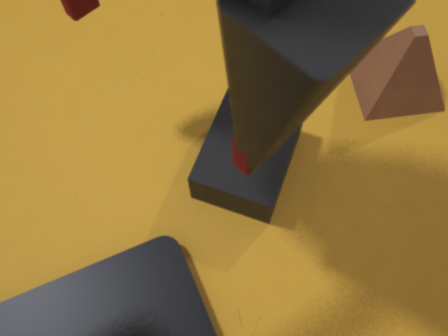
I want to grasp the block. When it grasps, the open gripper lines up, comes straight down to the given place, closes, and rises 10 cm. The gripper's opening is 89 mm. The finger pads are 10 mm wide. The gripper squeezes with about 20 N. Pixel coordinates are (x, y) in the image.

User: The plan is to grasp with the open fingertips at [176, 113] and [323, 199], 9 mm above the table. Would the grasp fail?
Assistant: No.
